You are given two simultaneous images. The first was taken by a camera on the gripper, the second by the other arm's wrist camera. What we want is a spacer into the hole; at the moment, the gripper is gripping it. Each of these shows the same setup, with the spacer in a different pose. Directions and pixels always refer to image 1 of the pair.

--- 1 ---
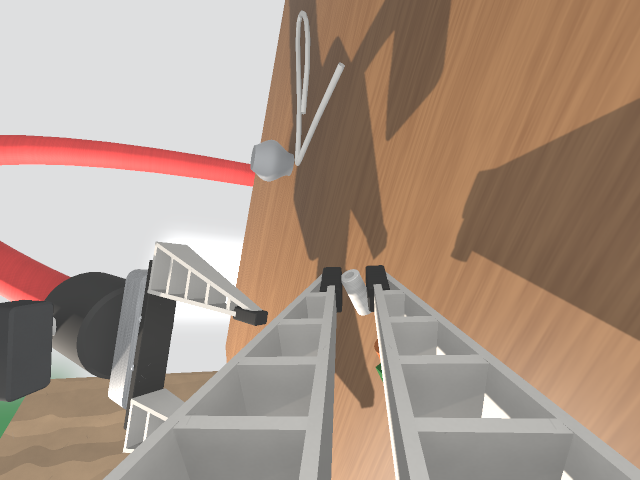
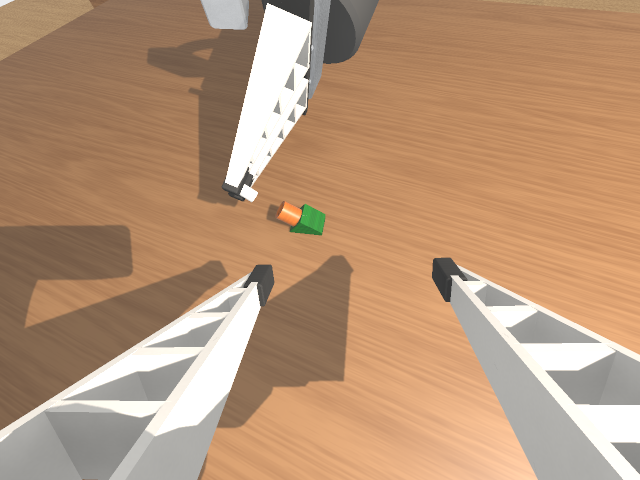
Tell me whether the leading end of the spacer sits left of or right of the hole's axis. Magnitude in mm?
Left, 2.5 mm
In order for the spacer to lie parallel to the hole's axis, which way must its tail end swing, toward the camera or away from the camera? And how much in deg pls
Away, 5°
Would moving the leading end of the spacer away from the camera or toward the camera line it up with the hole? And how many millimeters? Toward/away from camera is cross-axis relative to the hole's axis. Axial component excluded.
Toward, 1.1 mm
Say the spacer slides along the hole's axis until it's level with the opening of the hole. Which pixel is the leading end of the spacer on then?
[382, 343]

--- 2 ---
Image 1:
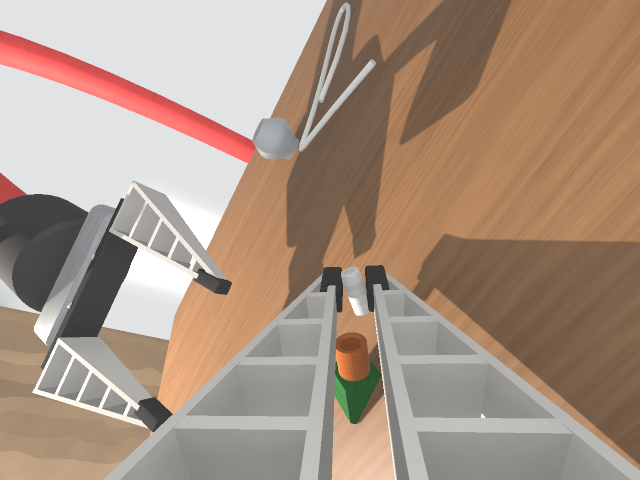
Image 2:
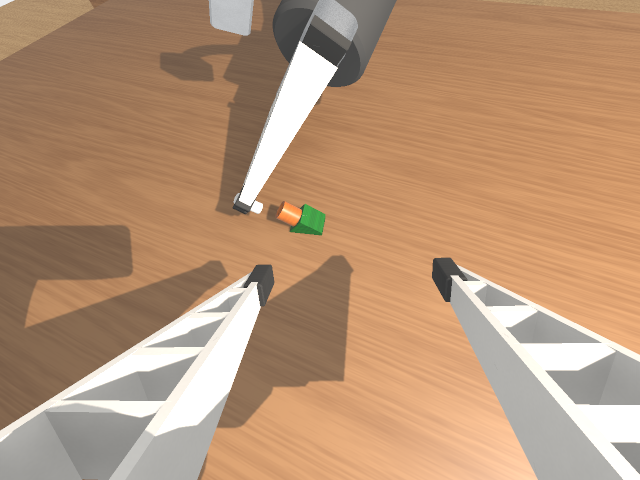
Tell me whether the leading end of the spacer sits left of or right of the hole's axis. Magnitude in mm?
Right, 7.0 mm
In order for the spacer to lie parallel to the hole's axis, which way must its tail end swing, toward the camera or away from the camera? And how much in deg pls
Toward, 4°
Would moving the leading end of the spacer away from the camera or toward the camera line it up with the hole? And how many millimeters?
Toward, 4.3 mm
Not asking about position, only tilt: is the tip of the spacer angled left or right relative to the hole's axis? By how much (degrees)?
Right, 12°
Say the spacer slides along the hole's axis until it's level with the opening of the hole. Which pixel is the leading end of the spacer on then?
[366, 334]

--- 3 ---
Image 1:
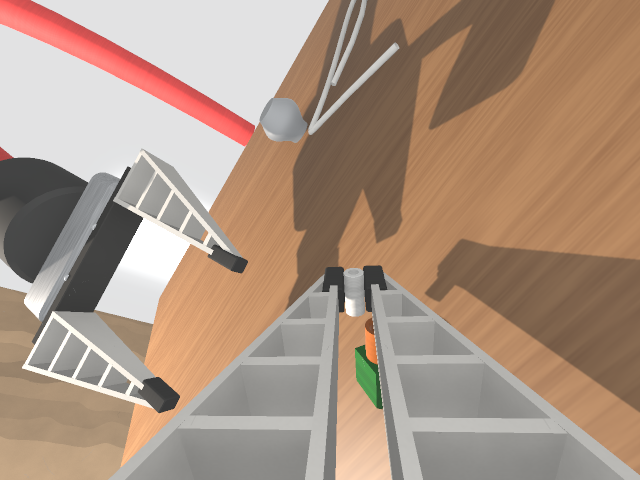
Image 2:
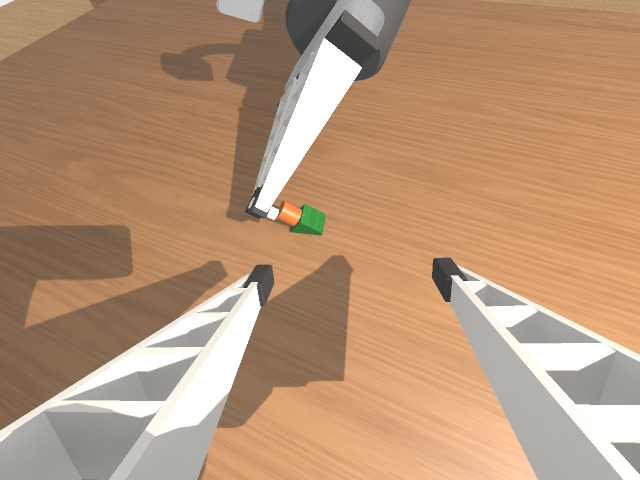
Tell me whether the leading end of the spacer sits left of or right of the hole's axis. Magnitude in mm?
Left, 10.2 mm
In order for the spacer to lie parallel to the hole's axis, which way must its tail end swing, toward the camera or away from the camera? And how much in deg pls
0°
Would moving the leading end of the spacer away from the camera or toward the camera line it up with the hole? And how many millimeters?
Toward, 5.4 mm
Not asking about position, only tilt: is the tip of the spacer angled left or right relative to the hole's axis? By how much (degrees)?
0°
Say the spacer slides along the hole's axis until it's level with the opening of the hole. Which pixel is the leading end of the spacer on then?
[355, 317]

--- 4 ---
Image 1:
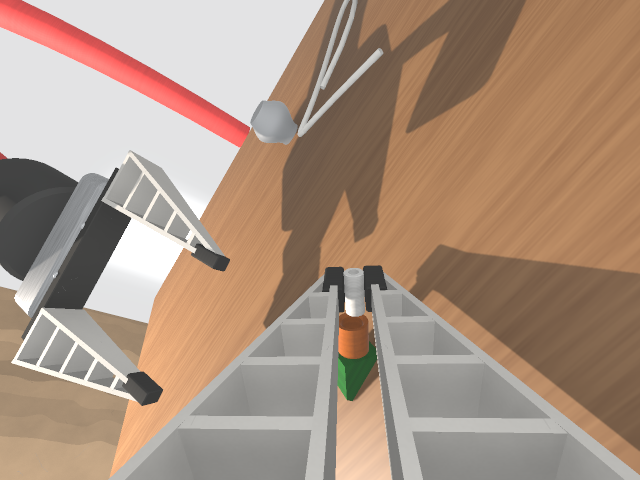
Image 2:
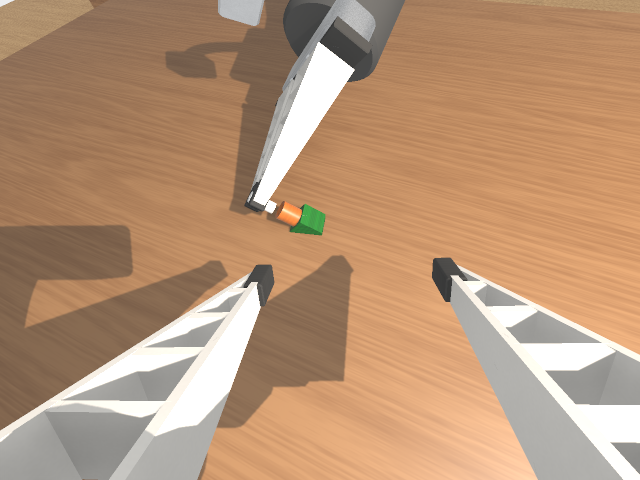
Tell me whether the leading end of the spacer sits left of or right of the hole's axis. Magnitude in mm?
Right, 1.5 mm
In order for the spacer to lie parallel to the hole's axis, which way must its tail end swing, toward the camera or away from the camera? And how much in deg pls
0°
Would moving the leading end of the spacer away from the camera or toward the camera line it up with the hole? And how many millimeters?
Toward, 1.1 mm
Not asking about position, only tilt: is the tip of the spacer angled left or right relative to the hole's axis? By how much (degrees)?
0°
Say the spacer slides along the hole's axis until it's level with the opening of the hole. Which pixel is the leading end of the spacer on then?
[355, 319]

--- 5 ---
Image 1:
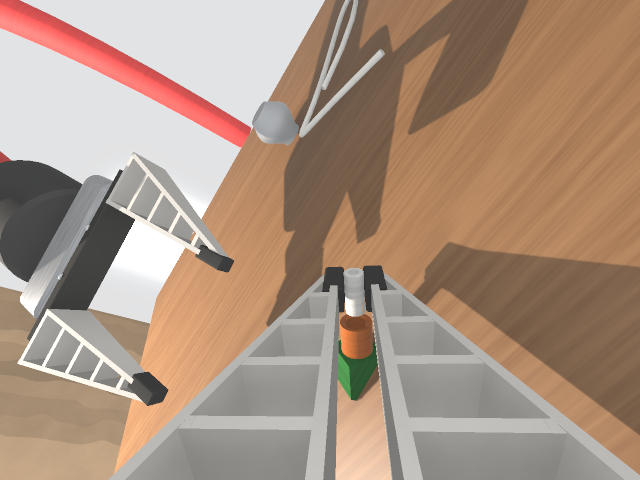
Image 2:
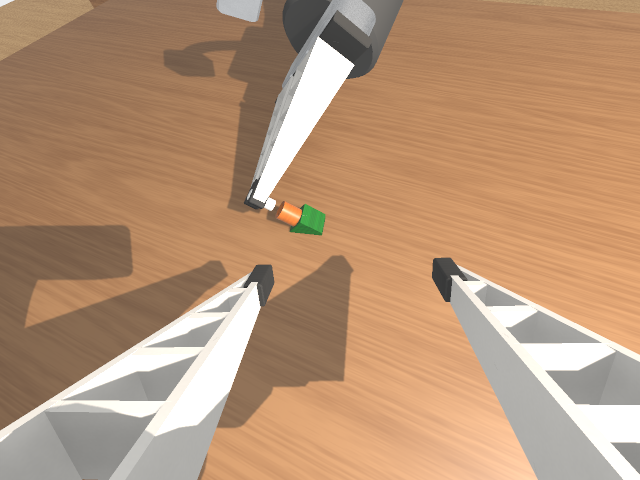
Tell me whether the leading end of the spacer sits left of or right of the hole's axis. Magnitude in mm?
0.0 mm
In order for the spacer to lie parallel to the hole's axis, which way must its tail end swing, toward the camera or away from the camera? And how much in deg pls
0°
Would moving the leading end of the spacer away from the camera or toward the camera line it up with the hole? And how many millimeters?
Away, 0.1 mm
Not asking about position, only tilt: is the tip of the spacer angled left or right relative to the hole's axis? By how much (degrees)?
0°
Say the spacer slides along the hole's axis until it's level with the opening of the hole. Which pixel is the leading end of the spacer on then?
[355, 321]
